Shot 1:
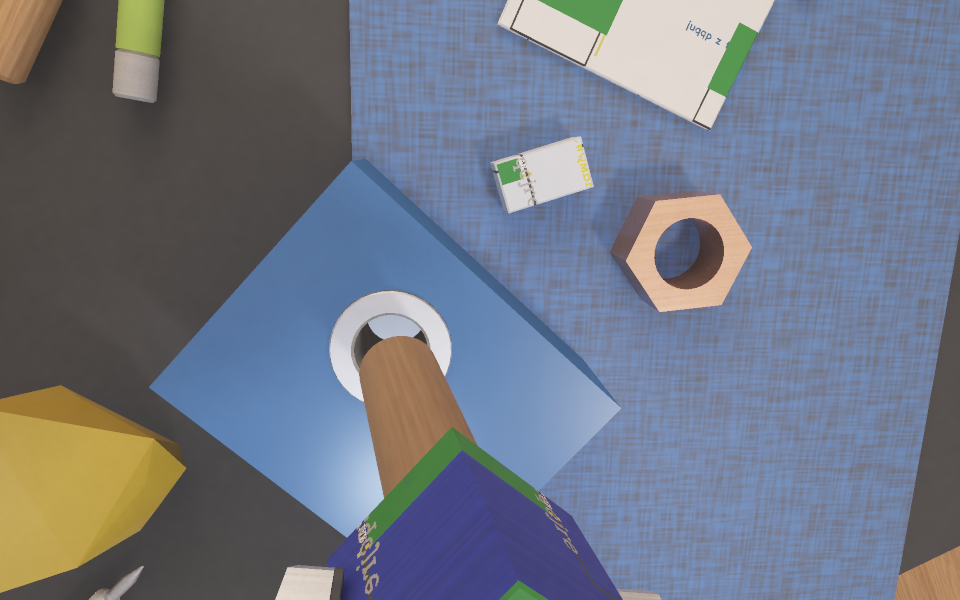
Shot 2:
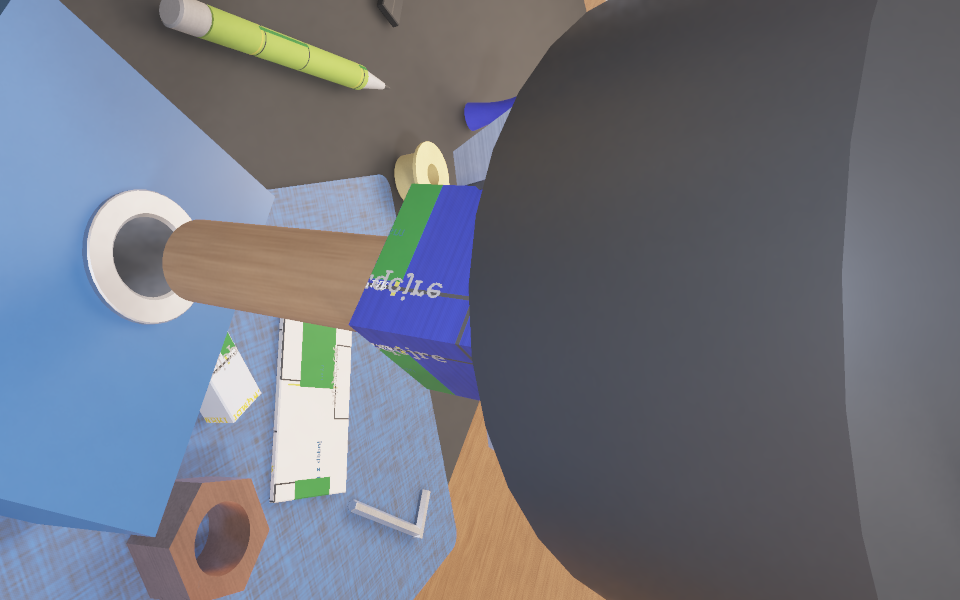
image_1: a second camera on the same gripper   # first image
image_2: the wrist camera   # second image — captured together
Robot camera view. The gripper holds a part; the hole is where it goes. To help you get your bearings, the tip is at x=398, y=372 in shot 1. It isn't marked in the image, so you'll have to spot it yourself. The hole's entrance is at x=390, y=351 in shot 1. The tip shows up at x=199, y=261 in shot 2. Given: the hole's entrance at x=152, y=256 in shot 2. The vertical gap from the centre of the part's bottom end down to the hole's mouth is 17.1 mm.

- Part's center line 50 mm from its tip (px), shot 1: x=434, y=478
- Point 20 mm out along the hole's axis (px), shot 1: x=387, y=373
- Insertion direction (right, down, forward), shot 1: [-0.09, -0.22, 0.97]
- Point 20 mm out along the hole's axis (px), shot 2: x=207, y=248
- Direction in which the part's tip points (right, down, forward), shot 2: [-0.86, -0.12, 0.49]
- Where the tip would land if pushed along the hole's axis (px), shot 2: x=153, y=267
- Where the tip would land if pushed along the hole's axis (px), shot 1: x=400, y=353
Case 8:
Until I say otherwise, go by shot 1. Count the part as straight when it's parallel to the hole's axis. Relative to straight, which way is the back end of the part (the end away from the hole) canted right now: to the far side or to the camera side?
Far side
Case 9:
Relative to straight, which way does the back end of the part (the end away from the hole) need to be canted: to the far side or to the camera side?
Camera side
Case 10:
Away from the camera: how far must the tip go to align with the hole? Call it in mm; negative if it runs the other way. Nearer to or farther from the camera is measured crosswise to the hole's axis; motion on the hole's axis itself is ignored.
0
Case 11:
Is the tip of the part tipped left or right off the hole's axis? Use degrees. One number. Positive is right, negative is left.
-10
